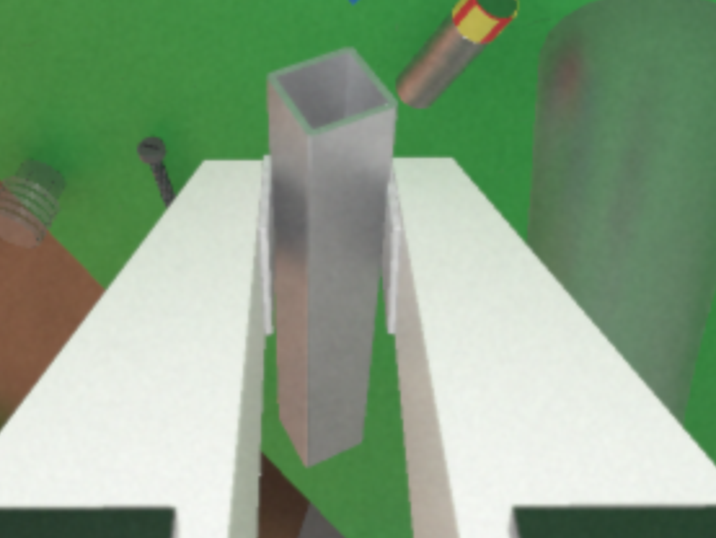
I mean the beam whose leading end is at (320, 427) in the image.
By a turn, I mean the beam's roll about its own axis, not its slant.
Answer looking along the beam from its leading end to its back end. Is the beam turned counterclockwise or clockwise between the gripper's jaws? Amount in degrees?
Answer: Clockwise, 26 deg
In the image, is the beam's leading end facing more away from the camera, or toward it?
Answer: Away
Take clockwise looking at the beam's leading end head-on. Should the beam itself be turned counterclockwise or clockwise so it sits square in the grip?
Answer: Counterclockwise
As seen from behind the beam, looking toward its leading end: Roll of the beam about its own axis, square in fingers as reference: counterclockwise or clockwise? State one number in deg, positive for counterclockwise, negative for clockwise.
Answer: 26
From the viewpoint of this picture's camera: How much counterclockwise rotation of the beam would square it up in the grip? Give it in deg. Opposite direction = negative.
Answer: -26
